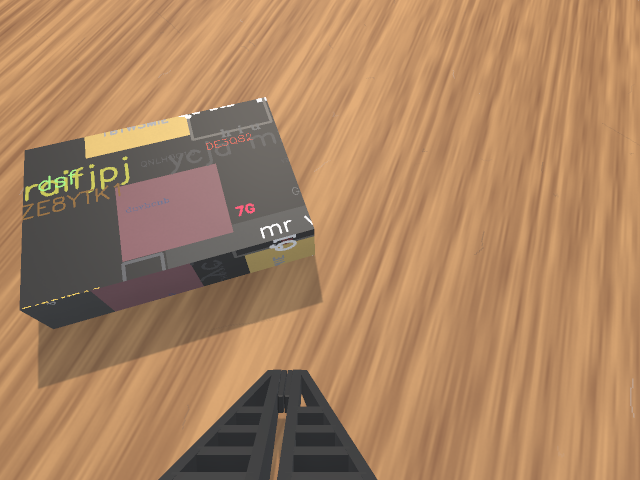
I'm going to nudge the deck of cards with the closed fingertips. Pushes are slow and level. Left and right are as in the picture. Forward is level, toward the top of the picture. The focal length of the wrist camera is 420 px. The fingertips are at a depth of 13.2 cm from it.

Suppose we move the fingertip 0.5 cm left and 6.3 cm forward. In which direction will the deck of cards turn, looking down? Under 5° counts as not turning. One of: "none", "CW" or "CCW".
CCW

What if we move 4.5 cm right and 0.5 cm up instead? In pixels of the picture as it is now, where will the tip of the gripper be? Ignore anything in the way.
[433, 374]

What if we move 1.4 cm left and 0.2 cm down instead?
[245, 379]
